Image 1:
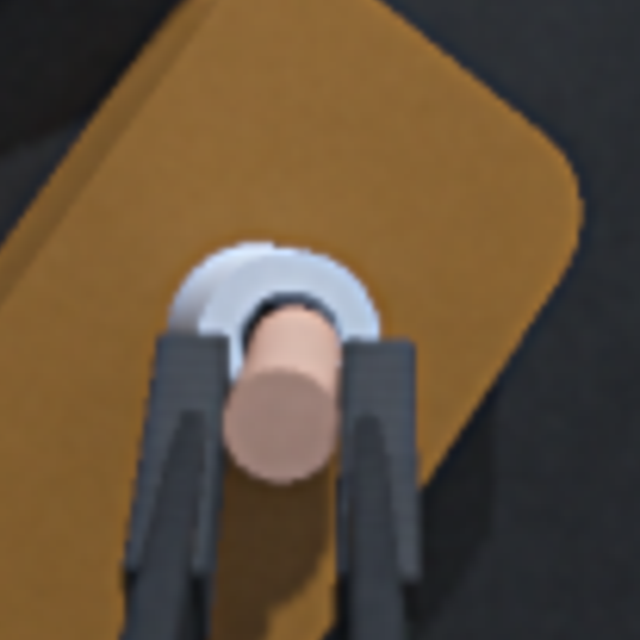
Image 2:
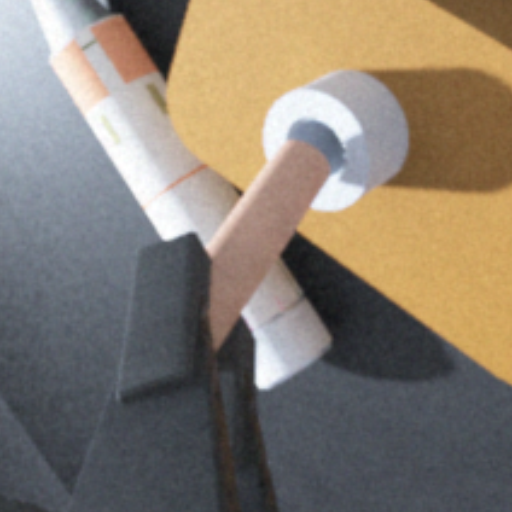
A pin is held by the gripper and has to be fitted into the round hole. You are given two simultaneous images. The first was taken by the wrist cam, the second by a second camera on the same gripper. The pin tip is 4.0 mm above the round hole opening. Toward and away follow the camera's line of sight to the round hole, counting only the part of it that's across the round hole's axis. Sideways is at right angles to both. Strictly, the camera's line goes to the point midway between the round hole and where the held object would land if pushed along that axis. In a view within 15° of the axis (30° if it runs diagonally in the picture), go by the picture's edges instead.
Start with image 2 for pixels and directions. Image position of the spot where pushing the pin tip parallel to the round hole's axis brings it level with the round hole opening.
(317, 155)

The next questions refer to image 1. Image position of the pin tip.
(294, 353)

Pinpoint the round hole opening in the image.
(289, 347)

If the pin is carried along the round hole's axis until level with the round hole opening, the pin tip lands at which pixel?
(282, 349)

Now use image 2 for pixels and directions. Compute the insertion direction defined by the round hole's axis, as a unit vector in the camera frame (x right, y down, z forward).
[0.61, -0.32, 0.73]

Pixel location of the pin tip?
(303, 163)

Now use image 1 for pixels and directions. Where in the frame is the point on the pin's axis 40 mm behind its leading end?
(281, 422)

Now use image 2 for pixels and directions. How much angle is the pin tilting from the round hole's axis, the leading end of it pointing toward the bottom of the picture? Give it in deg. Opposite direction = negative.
-19

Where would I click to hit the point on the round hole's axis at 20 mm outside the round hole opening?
(240, 193)

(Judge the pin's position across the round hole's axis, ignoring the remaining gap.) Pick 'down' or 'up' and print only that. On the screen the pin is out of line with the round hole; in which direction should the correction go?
up

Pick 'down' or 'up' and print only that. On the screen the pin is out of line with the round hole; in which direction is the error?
down

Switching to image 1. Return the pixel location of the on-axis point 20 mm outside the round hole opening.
(355, 367)

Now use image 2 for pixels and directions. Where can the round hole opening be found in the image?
(315, 151)

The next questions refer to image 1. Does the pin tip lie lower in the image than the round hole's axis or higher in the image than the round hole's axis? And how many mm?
0 mm

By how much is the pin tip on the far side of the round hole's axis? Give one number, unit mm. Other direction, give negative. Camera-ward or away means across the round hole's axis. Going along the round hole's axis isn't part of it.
-1

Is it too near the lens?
Yes
